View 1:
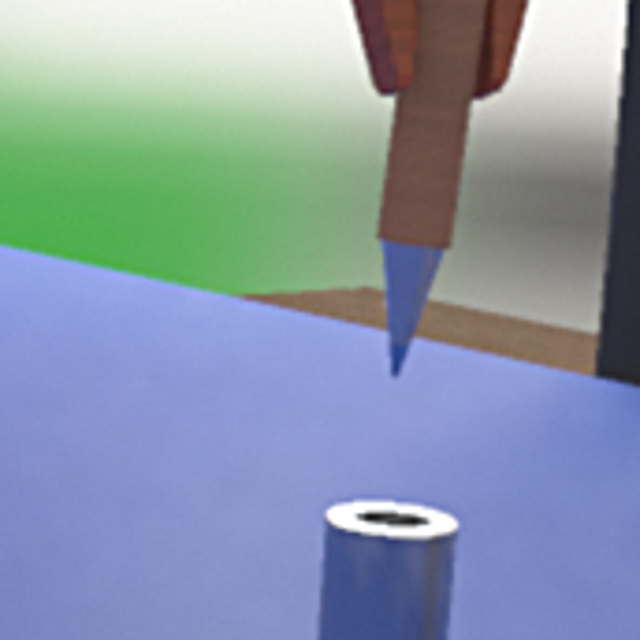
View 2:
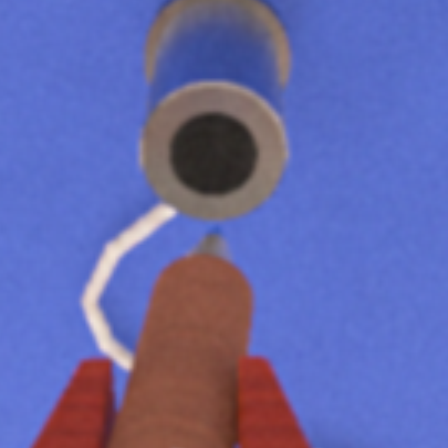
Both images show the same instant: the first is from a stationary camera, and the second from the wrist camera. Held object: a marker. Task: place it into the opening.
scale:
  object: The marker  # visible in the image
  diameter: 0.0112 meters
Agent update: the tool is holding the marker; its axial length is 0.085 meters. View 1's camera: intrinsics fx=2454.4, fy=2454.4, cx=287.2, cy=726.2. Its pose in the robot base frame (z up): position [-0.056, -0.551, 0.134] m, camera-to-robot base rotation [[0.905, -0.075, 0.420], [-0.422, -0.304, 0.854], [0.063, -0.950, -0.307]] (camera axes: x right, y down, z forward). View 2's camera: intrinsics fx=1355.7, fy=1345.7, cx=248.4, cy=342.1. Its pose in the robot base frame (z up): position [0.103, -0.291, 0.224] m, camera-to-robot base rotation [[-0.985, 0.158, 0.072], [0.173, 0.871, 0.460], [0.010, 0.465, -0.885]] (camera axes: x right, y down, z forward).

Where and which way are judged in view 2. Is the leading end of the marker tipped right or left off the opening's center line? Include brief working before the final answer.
Leading end at (216, 229)
30 mm back along its center line: (194, 342)
If it were straight, that would be at (213, 344)
The difference has a component of 18.8 px left
At about 9.84 px/mm, that's 18.8 / 9.84 = 1.9 mm
Its back end leans asin(1.9 / 30) = 4° that way, so its leading end points right
So: Right
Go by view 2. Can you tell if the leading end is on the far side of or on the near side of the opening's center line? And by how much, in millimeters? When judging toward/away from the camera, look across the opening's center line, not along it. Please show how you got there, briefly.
View 2: leading end at (216, 229), opening at (213, 154)
View 1: leading end at (394, 376), opening at (392, 518)
Let g be the gap along the axis, d the offset away from view 2's camera, and s the offset to the right in view 2
s ≈ 0.7 mm
In view 2 it looks 9.1 mm out along the axis: 0.34 g + 0.94 d - 0.01 s = 9.1
In view 1 it looks 21.2 mm out along the axis: 0.97 g + 0.21 d - 0.06 s = 21.2
Solving: g = 21.5 mm, d = 1.9 mm
So: Far side, 1.9 mm
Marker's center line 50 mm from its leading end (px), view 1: (443, 32)
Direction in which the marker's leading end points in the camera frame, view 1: [-0.13, 0.95, 0.29]
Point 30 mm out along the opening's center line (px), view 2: (210, 243)
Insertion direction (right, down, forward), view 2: [-0.01, -0.47, 0.89]
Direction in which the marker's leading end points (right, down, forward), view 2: [0.05, -0.46, 0.89]
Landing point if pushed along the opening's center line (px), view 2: (218, 168)
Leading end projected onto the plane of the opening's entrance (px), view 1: (384, 515)
